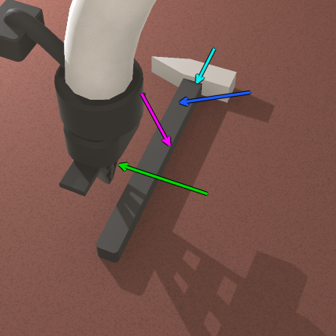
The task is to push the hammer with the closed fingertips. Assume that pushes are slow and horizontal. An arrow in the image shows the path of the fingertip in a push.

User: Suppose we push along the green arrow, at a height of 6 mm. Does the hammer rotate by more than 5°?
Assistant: Yes.

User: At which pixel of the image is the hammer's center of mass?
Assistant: (193, 88)

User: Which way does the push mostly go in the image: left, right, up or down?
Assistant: left

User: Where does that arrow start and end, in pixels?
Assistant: From (206, 193) to (120, 164)
